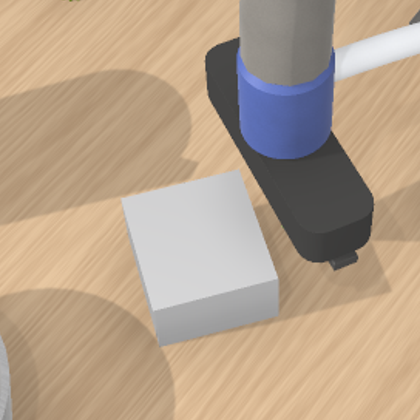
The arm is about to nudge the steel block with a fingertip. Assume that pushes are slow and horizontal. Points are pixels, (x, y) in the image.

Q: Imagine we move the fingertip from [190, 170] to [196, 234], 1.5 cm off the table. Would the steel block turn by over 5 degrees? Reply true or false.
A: false
